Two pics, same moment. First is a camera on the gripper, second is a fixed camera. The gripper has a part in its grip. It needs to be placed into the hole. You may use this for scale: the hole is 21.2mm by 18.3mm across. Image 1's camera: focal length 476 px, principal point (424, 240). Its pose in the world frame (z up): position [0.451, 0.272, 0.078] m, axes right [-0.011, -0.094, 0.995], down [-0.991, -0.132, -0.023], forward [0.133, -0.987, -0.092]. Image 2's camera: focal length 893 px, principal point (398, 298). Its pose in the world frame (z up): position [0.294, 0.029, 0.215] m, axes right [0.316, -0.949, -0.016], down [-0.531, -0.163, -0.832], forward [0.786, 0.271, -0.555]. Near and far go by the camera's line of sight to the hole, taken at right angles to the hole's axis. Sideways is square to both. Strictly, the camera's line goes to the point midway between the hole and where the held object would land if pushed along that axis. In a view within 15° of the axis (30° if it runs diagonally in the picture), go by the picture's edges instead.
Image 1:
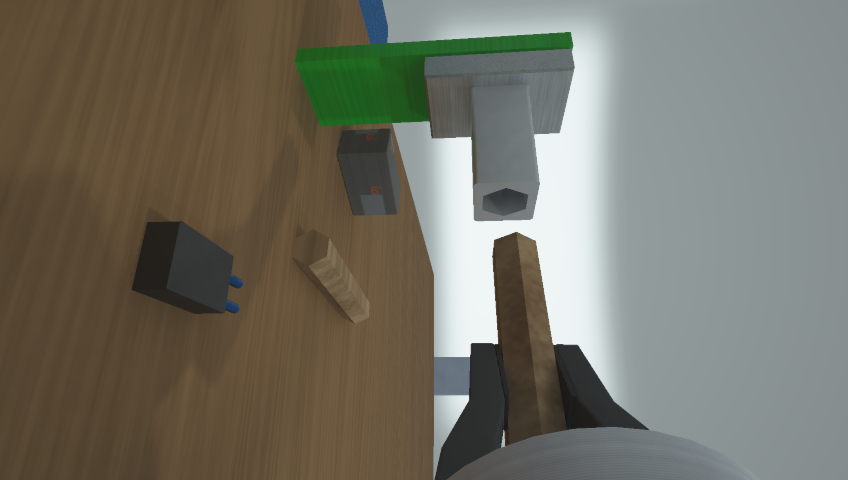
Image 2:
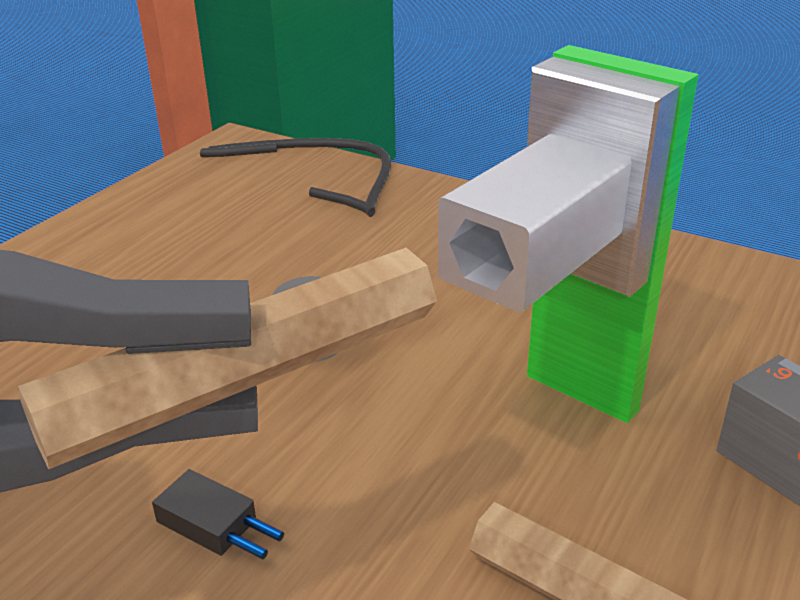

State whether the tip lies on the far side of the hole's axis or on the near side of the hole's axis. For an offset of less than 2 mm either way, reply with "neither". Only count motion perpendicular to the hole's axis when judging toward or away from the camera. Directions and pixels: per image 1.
Near side

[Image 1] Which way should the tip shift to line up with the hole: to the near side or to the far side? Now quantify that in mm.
3 mm to the far side

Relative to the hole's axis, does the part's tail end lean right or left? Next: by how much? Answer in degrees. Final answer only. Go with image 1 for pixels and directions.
1 degree right

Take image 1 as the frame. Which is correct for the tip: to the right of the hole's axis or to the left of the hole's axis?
Right

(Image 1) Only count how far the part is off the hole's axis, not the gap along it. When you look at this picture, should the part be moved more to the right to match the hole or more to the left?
left

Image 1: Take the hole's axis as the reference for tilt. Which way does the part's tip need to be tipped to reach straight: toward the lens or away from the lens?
Toward the lens, by 16°.

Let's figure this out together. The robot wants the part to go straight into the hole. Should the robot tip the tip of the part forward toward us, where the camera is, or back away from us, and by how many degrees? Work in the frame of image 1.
Forward toward us, 16 degrees.

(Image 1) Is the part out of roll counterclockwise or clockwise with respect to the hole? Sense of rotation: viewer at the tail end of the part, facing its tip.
Clockwise

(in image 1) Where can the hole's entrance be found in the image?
(504, 202)

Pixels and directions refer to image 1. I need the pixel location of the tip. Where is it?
(513, 248)

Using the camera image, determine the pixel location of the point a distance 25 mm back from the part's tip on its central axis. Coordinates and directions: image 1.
(519, 299)

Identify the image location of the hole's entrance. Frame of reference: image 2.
(480, 255)

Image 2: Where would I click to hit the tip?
(415, 282)

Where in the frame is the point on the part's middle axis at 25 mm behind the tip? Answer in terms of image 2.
(328, 315)

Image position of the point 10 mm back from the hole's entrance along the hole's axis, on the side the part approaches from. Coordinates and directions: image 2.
(457, 270)

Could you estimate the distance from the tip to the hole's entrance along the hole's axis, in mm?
23

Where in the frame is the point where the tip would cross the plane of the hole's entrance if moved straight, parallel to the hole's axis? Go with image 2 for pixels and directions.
(471, 245)

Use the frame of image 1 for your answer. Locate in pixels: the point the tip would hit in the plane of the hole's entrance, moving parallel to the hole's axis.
(509, 198)
